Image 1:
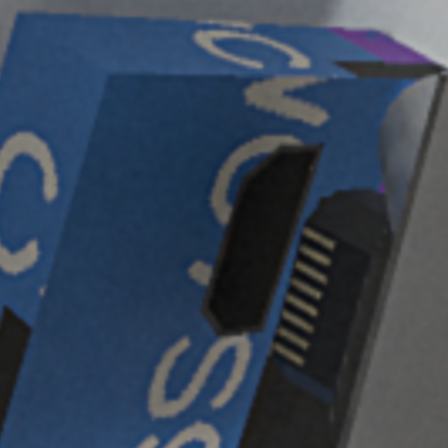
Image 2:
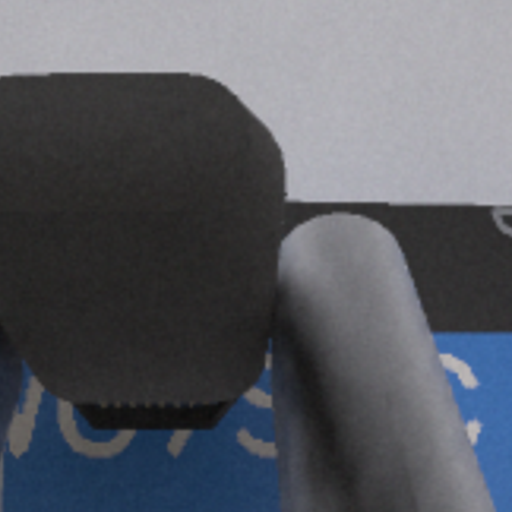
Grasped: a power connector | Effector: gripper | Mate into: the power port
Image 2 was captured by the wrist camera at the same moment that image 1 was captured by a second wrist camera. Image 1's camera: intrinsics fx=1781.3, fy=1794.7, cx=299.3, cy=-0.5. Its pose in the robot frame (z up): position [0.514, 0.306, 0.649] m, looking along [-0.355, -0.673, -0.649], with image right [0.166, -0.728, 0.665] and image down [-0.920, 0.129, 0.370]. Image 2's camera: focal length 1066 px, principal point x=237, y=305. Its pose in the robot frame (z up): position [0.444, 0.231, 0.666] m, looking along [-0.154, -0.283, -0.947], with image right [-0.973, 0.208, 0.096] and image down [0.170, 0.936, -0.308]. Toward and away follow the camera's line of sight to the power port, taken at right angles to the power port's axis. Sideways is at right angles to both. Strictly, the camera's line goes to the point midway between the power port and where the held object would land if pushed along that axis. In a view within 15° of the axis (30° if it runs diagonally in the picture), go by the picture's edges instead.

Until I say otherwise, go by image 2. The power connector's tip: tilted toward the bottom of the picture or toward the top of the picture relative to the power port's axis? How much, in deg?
Down, 1°
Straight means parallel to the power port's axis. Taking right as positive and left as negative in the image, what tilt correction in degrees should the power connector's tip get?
-5°
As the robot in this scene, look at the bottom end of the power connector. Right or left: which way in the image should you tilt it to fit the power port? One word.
left
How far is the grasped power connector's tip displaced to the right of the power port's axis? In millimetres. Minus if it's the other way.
0.0
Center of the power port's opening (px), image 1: x=257, y=241
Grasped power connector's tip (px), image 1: x=314, y=283
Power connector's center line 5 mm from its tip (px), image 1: x=356, y=306
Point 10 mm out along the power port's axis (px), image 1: x=333, y=295
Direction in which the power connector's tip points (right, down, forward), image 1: [-0.70, -0.29, 0.65]
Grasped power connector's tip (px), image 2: x=155, y=370
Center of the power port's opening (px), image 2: x=153, y=387
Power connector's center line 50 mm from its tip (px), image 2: x=101, y=145
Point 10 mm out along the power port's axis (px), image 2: x=156, y=364
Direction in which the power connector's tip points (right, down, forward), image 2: [-0.01, 0.32, 0.95]
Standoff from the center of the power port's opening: 7.7 mm
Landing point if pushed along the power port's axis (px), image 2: x=154, y=388
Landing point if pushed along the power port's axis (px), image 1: x=257, y=242
